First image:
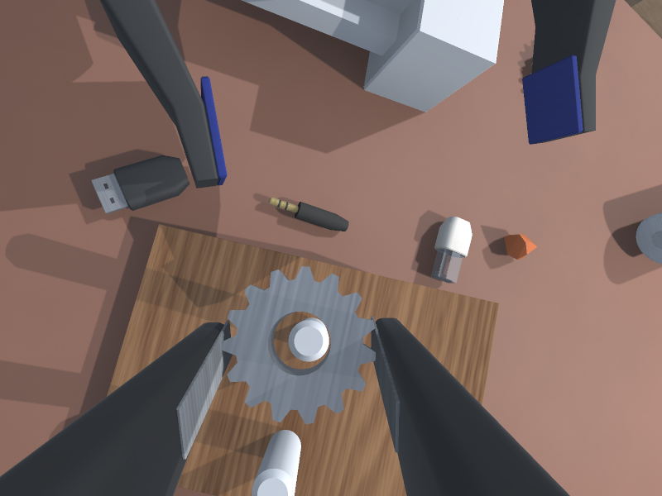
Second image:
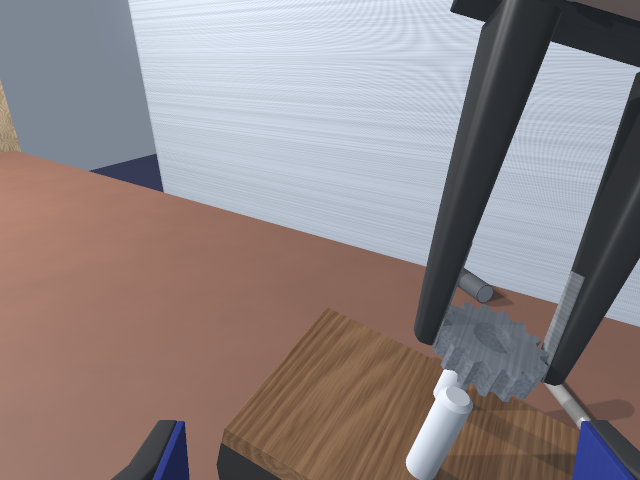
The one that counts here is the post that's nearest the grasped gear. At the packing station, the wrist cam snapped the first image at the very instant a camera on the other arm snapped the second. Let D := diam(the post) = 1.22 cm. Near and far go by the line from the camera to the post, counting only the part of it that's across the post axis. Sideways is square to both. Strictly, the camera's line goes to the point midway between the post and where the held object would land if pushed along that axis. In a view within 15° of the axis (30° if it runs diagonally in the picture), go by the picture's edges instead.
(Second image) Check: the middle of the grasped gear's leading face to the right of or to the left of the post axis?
Right
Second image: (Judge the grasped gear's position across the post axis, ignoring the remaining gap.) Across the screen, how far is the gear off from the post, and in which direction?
2 mm to the right
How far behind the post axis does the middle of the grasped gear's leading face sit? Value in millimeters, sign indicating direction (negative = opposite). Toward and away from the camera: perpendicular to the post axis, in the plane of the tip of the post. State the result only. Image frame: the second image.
-1
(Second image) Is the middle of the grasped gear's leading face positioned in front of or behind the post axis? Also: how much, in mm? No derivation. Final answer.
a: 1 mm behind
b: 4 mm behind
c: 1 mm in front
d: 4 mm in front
c
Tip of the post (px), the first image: (308, 341)
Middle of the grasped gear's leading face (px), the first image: (301, 339)
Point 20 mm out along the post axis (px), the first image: (306, 347)
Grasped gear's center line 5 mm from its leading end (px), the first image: (300, 341)
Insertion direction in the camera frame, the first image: [-0.03, 0.15, 0.99]
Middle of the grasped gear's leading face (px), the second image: (483, 359)
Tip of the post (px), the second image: (457, 396)
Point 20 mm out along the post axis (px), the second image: (479, 354)
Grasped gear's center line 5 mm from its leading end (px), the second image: (489, 348)
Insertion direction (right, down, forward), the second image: [-0.23, 0.83, 0.50]
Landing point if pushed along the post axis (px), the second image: (460, 400)
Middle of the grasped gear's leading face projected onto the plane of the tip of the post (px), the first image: (305, 334)
